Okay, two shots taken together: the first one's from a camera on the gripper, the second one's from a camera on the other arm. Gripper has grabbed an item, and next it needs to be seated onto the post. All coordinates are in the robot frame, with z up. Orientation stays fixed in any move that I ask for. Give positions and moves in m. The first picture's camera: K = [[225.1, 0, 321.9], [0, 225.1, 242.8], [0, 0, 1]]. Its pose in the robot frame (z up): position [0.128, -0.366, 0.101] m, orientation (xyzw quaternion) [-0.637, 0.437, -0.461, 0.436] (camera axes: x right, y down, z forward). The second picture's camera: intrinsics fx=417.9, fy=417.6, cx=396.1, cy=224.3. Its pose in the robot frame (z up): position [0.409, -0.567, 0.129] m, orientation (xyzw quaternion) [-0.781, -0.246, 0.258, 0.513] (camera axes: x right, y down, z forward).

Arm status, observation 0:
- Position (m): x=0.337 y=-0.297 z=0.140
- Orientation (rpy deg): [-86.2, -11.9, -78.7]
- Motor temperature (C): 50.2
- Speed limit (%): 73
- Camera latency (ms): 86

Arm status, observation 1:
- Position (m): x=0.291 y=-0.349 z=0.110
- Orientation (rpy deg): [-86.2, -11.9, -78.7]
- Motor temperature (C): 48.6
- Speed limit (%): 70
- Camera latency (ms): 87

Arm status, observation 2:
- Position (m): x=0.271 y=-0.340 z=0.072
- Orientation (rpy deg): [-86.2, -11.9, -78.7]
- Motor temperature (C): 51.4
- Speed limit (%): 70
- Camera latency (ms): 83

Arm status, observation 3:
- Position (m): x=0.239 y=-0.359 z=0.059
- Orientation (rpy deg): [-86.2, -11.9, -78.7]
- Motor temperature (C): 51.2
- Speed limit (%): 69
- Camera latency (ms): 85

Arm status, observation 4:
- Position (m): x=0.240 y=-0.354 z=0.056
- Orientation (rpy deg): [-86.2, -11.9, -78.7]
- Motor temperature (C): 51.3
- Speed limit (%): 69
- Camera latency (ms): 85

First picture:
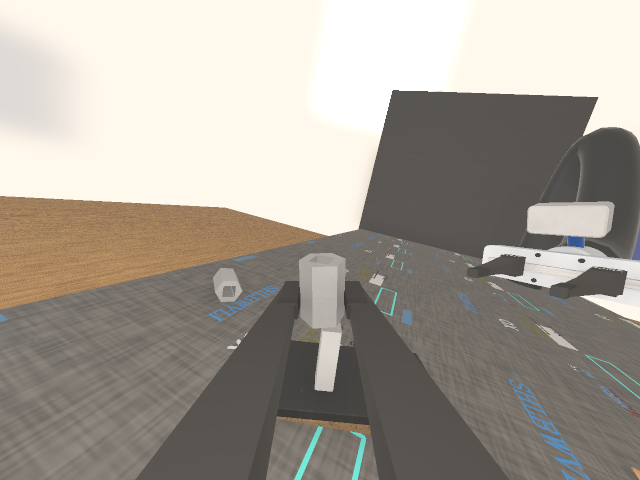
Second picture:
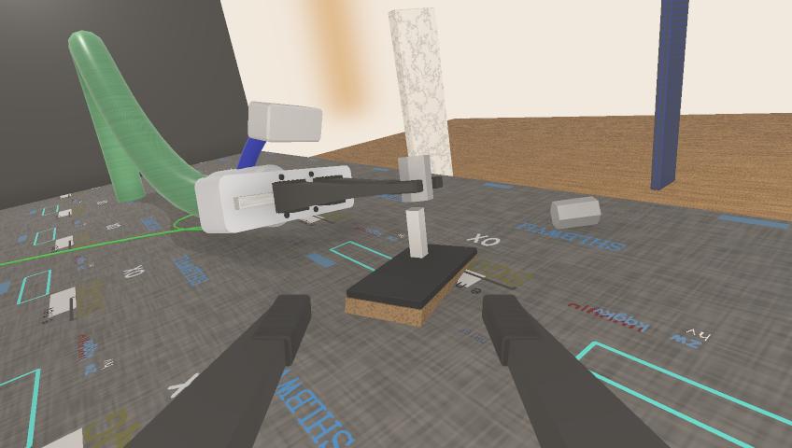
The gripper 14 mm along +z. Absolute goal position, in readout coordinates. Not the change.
x=0.240 y=-0.354 z=0.070

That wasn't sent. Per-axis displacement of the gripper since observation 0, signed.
x=-0.097 y=-0.057 z=-0.084
